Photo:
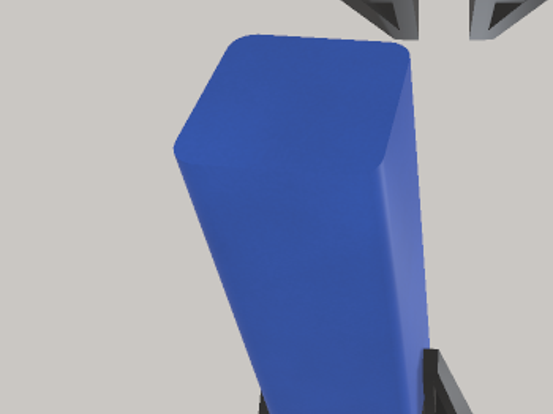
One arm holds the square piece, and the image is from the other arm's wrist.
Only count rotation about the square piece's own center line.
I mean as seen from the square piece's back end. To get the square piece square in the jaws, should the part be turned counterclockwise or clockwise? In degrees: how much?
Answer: Clockwise, 6°
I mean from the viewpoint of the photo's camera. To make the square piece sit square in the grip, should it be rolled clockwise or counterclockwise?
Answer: Counterclockwise
